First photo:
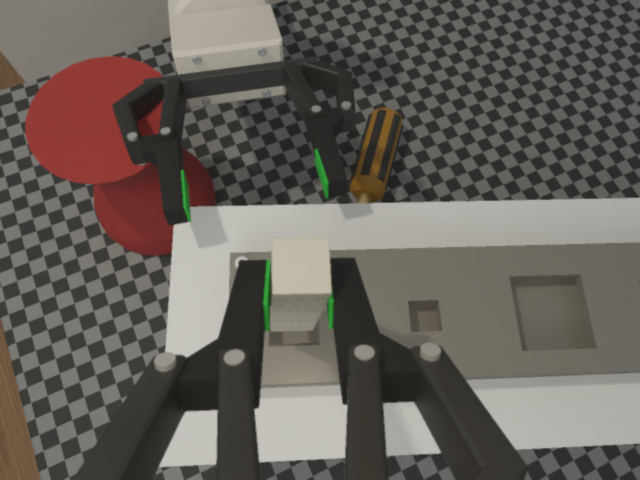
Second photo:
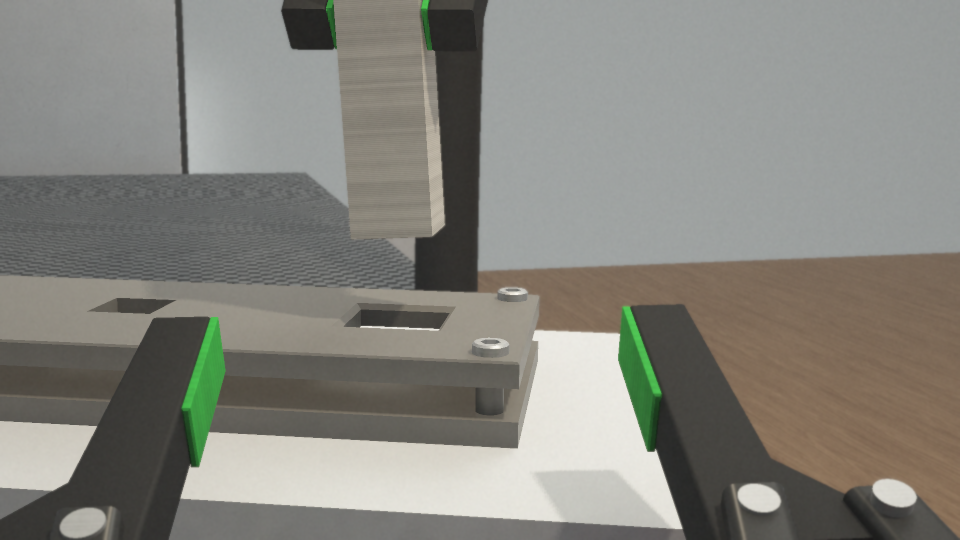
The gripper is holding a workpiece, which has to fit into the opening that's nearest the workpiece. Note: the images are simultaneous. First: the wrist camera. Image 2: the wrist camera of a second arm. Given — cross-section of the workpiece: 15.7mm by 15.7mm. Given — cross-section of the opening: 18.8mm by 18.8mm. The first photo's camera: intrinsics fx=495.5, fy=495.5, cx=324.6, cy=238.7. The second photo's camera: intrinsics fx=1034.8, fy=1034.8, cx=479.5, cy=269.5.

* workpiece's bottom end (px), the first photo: (291, 310)
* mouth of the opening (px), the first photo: (293, 320)
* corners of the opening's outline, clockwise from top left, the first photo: (270, 298), (315, 297), (317, 342), (271, 343)
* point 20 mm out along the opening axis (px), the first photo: (293, 310)
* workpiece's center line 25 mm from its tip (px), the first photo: (294, 295)
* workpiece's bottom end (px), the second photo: (399, 232)
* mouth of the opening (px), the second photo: (396, 315)
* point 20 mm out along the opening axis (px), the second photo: (396, 216)
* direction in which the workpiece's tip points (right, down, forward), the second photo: [0.05, 0.98, 0.17]
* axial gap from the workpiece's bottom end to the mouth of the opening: 0.0169 m
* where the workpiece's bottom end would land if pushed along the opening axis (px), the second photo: (399, 316)
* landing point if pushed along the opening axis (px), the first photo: (292, 319)
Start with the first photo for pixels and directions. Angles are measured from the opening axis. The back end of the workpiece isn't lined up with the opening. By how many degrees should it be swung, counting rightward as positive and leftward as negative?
-4°
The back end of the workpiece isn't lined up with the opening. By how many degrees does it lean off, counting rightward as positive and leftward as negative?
+4°
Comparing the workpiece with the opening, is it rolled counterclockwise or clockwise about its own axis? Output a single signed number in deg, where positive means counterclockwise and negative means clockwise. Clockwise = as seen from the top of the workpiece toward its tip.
0
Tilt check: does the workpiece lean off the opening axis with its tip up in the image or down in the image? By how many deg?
0°
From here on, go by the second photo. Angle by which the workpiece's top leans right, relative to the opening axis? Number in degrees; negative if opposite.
-4
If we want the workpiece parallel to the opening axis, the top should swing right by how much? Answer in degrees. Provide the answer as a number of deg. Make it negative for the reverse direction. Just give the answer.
4
